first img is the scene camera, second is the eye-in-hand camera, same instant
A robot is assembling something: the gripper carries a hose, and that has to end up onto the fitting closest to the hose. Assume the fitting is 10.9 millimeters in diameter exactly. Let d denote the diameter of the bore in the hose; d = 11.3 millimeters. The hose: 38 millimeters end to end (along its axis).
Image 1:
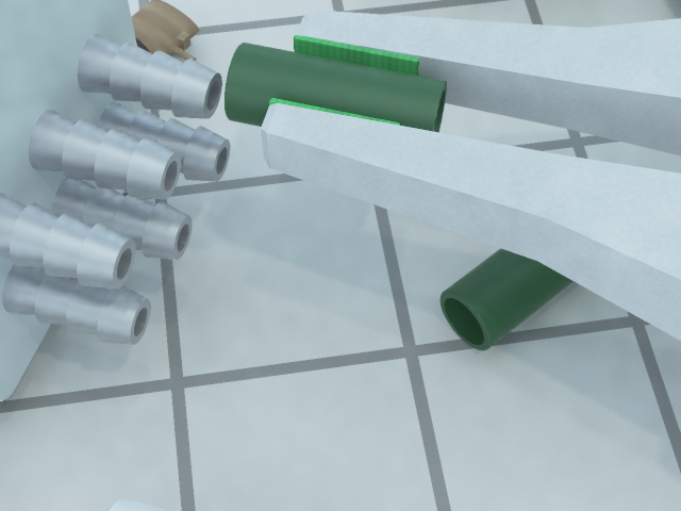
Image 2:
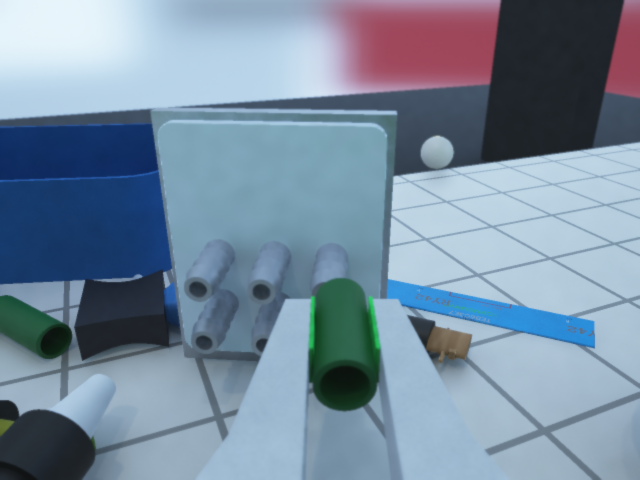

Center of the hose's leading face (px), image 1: (236, 81)
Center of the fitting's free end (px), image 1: (213, 96)
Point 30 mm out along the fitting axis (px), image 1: (370, 138)
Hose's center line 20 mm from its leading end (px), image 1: (342, 102)
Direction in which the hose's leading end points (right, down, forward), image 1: [-0.97, -0.21, 0.14]
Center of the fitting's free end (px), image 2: (326, 294)
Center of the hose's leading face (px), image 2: (340, 299)
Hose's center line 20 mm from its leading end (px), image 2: (342, 339)
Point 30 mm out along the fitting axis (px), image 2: (316, 357)
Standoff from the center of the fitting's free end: 2.7 mm
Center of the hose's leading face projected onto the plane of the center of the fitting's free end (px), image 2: (341, 294)
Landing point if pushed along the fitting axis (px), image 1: (222, 77)

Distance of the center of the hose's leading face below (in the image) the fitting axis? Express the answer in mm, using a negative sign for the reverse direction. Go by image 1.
-3.6

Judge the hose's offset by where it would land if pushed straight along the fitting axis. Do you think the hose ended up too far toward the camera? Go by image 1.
No

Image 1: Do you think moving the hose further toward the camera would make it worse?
No

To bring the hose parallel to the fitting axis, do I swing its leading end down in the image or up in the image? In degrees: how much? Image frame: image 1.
4 deg up

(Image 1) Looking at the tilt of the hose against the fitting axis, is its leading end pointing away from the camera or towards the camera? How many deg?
3 deg towards

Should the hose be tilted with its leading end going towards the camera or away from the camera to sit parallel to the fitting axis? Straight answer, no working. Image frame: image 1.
Away
